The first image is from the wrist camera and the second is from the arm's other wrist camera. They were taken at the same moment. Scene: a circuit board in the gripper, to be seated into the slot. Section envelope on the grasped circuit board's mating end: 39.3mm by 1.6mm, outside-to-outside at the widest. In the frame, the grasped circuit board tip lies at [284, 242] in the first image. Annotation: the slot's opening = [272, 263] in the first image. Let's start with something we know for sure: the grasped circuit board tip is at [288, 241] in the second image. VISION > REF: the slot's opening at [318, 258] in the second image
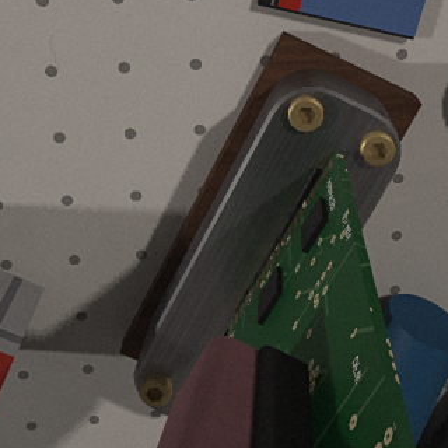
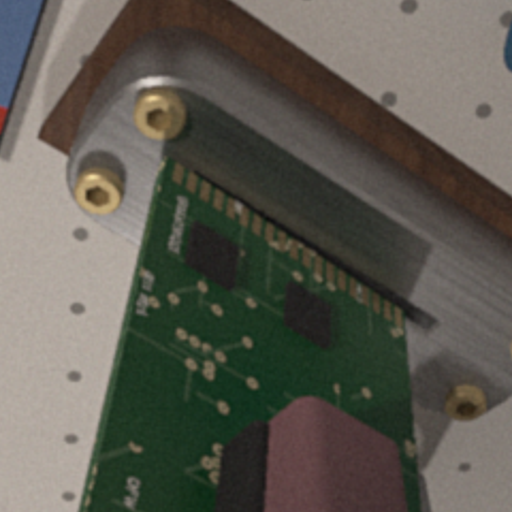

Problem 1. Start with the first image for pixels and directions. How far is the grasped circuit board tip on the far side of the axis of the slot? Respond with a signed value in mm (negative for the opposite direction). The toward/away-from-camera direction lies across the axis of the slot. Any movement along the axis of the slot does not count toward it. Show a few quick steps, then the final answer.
The first image: tip at [284, 242], slot at [272, 263]
The second image: tip at [288, 241], slot at [318, 258]
Let g be the gap along the axis, d the offset away from the first image's camera, and s the offset to the right in the first image
s ≈ 2.1 mm
In the first image it looks -3.7 mm out along the axis: 0.52 g + 0.85 d - 0.01 s = -3.7
In the second image it looks -3.9 mm across the axis (right is positive): 0.98 d + 0.19 s = -3.9
Solving: g = 0.1 mm, d = -4.4 mm
=> -4.4
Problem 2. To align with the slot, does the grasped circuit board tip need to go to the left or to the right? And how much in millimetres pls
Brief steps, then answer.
Tip at [284, 242], slot at [272, 263]
Gap along the axis ≈ 0.2 mm
Pushed straight in, it lands at [284, 241]
Its miss has a component of 11.8 px to the right
Scale that way ≈ 5.52 px/mm
Offset = 11.8 / 5.52 = 2.1 mm
=> 2.1 mm left
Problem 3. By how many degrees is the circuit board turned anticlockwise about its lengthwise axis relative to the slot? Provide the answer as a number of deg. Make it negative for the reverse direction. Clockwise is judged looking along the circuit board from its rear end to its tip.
-2
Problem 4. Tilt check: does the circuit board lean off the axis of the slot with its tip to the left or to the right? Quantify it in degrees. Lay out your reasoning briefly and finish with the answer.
Tip at [284, 242]
20 mm back along its center line: [284, 312]
If it were straight, that would be at [284, 312]
The difference has a component of 0.0 px to the right
At about 6.74 px/mm, that's 0.0 / 6.74 = 0.0 mm
Its rear end leans asin(0.0 / 20) = 0° that way
=> 0°
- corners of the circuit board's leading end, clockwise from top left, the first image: [335, 151], [343, 155], [236, 327], [229, 324]
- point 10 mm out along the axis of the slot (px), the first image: [270, 297]
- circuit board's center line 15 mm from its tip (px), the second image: [284, 319]
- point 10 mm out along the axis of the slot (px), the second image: [318, 309]
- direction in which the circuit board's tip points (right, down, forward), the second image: [0.00, -0.61, 0.79]
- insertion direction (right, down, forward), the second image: [0.00, -0.61, 0.79]
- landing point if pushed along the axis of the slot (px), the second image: [288, 240]
